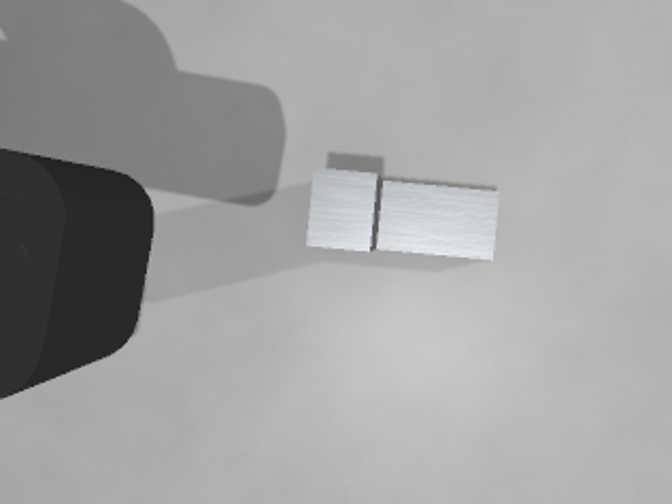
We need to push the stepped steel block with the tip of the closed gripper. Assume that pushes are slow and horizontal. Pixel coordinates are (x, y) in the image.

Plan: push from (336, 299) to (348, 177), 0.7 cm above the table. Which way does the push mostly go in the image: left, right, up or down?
up

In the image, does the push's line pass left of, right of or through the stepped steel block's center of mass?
Left of it

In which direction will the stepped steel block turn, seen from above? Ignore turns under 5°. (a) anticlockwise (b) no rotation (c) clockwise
c
